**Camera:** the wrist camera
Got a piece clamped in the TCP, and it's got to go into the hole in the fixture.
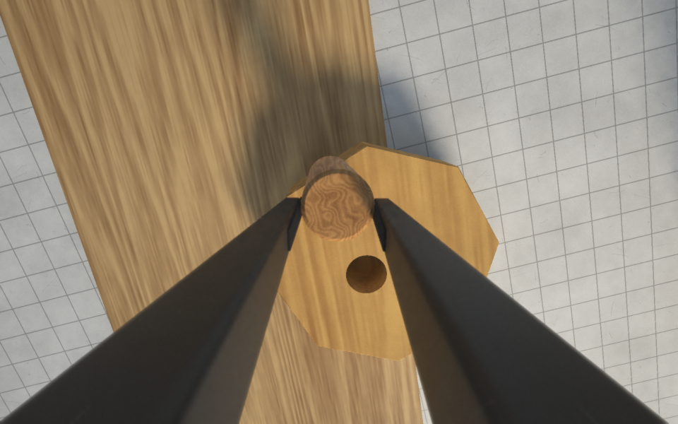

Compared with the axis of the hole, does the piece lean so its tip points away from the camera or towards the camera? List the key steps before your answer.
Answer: If it were straight, the piece would be seen about 9° from end-on
It's seen about 7° from end-on
Its tail end leans 9 - 7 = 2° towards the camera, so its tip points away from the camera
Final answer: away

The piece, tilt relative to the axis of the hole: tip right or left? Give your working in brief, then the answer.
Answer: Tip at (330, 178)
50 mm back along its center line: (333, 189)
If it were straight, that would be at (330, 194)
The difference has a component of 3.5 px right
At about 2.12 px/mm, that's 3.5 / 2.12 = 1.7 mm
Its tail end leans asin(1.7 / 50) = 2° that way, so its tip points left
Final answer: left

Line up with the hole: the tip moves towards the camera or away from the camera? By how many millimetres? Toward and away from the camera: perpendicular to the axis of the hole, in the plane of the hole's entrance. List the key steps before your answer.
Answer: Tip at (330, 178), hole at (366, 274)
Gap along the axis ≈ 1.7 mm
Pushed straight in, it lands at (330, 177)
Its miss has a component of 101.8 px towards the camera
Scale that way ≈ 1.52 px/mm
Offset = 101.8 / 1.52 = 67.0 mm
Final answer: away, 67.0 mm
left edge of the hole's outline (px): (346, 278)
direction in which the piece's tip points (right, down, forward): [-0.05, -0.20, 0.98]
